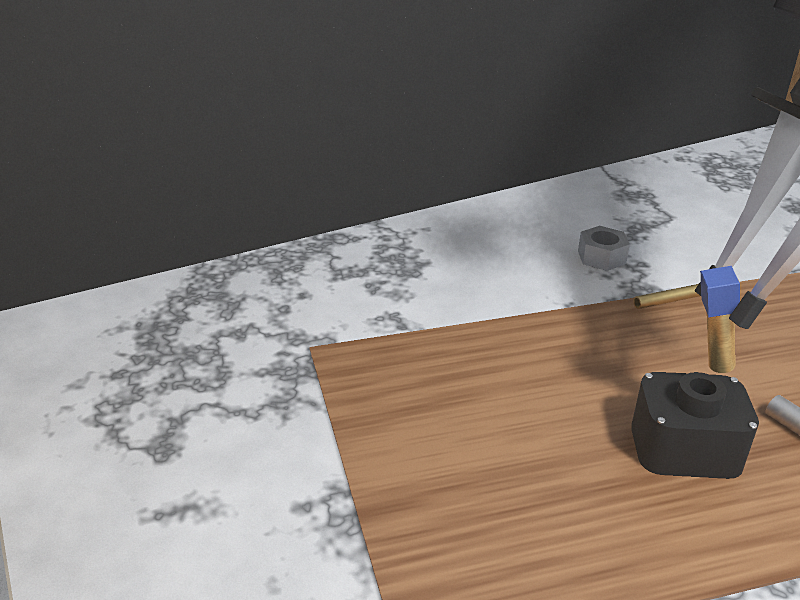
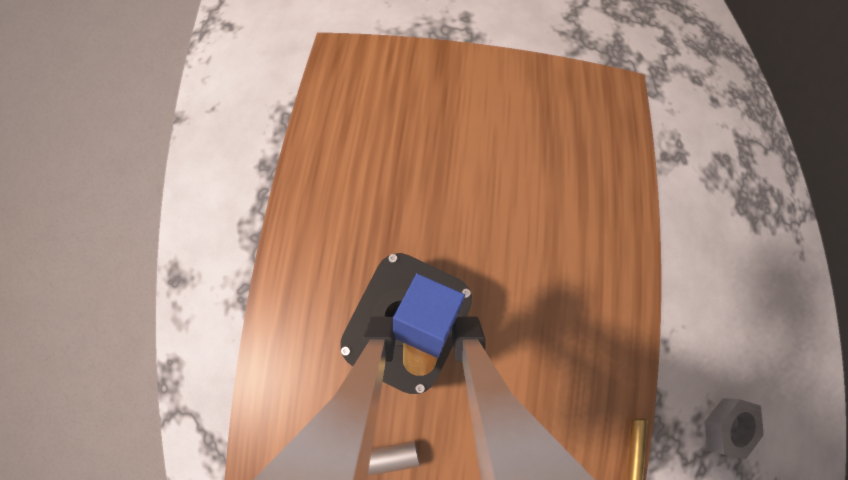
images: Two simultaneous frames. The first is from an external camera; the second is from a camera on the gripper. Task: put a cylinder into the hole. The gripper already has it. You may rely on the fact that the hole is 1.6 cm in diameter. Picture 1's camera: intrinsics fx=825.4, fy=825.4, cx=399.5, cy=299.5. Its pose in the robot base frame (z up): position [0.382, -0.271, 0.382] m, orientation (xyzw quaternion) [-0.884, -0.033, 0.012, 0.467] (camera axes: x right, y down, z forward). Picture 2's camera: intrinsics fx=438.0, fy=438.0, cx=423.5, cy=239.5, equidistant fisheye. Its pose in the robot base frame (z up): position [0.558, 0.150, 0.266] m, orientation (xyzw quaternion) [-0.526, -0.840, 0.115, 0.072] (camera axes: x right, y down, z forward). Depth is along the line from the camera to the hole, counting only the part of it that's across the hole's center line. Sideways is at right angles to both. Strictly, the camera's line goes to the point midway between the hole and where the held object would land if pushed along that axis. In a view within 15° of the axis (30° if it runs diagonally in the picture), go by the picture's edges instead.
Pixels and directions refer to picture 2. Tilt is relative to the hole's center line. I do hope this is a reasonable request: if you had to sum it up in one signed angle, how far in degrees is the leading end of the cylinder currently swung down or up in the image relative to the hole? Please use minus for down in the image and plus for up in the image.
-14.4°

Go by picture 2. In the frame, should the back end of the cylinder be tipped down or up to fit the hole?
down

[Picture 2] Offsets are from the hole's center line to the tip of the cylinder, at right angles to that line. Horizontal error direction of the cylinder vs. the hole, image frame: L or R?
R

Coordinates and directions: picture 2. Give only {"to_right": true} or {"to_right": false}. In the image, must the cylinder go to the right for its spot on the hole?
{"to_right": false}

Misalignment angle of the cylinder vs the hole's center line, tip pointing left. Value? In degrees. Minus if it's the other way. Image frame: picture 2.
+3.3

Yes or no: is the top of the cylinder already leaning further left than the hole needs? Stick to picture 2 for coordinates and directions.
no

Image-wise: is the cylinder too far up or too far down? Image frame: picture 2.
Too far down

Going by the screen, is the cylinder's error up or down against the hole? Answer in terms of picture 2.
The error is down on the screen.
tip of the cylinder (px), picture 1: [721, 364]
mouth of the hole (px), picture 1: [703, 386]
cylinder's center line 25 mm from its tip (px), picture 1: [721, 334]
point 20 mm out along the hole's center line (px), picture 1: [710, 361]
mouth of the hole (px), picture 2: [400, 316]
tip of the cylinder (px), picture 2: [419, 359]
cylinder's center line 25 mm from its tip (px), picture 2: [422, 344]
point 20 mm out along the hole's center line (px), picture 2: [398, 312]
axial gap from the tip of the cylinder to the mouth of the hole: 4 mm
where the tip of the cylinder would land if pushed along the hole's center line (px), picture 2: [419, 359]
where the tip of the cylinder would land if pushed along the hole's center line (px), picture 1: [720, 370]

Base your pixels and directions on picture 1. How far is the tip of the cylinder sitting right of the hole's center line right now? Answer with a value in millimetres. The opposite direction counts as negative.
+7

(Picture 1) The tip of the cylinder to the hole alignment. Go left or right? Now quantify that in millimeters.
7 mm left
